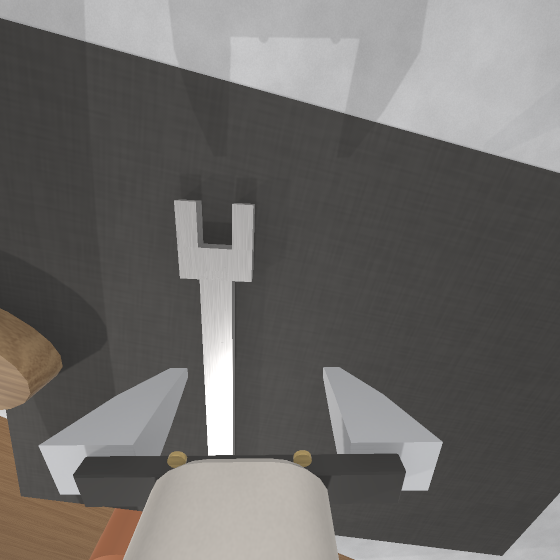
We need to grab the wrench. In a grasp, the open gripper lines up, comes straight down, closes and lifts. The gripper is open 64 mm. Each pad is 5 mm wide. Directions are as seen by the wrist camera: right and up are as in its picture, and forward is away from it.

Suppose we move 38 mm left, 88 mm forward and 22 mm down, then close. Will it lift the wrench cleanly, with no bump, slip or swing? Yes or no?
Yes
